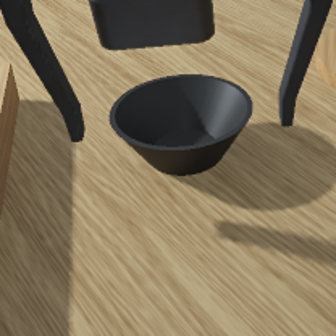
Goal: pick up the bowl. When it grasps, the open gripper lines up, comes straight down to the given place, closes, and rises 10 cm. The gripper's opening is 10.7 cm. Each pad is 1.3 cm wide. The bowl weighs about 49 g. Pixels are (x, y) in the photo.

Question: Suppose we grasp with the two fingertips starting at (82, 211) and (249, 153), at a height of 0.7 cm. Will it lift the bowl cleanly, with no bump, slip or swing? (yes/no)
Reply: no
